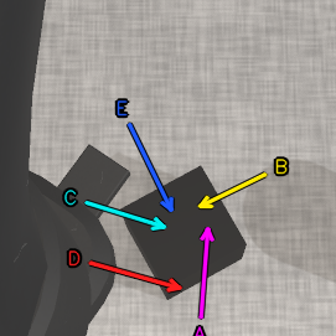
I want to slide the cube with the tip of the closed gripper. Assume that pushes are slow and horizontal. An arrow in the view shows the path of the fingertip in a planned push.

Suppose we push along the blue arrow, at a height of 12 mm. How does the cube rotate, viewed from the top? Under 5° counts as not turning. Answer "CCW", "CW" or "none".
none
